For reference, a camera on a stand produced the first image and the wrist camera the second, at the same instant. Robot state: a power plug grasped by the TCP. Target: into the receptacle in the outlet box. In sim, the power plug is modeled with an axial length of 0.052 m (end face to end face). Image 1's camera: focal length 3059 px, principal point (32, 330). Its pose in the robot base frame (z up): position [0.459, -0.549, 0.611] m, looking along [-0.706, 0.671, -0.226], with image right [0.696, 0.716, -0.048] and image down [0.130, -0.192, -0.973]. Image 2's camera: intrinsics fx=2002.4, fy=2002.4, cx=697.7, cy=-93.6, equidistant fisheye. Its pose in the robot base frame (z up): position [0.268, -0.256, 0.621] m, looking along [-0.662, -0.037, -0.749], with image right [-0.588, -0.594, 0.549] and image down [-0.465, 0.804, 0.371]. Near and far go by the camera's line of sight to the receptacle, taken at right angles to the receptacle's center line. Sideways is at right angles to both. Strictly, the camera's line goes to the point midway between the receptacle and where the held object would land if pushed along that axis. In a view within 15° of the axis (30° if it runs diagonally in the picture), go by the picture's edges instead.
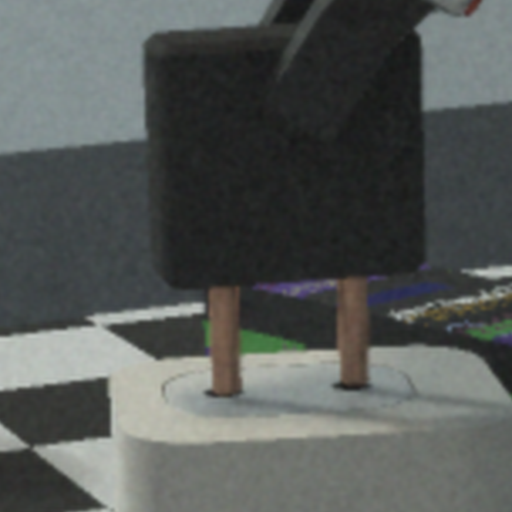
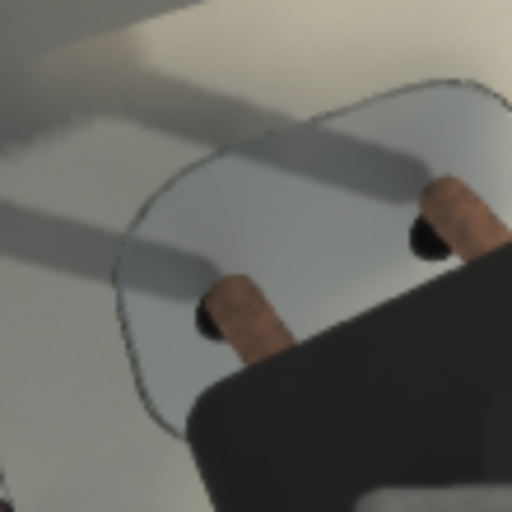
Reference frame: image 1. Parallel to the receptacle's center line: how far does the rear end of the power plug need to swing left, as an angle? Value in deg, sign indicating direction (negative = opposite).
0

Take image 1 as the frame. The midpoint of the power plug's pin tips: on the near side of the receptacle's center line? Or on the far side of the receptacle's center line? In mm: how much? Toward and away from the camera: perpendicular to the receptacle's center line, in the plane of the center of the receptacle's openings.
Near side, 3.2 mm

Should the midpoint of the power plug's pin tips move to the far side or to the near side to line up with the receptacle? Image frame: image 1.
Far side

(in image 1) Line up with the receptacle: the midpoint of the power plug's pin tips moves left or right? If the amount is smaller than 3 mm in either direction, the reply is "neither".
neither

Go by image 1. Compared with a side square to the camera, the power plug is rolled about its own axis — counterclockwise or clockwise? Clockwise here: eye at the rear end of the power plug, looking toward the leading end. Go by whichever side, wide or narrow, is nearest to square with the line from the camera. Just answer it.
Counterclockwise

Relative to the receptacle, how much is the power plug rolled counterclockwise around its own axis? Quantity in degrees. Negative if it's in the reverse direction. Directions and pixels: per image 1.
5

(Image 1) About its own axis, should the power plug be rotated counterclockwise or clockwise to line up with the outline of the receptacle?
Clockwise
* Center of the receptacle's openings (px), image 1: (288, 388)
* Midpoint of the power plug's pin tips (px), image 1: (291, 387)
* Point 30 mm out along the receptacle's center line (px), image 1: (281, 188)
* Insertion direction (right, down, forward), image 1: [0.05, 0.97, 0.23]
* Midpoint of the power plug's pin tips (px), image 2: (335, 244)
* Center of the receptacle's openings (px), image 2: (337, 270)
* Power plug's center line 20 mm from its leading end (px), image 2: (451, 383)
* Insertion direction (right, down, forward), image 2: [-0.55, -0.37, 0.75]
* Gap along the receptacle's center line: 1.0 mm
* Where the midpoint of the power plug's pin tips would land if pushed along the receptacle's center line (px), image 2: (330, 238)
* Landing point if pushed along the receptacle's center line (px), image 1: (291, 394)
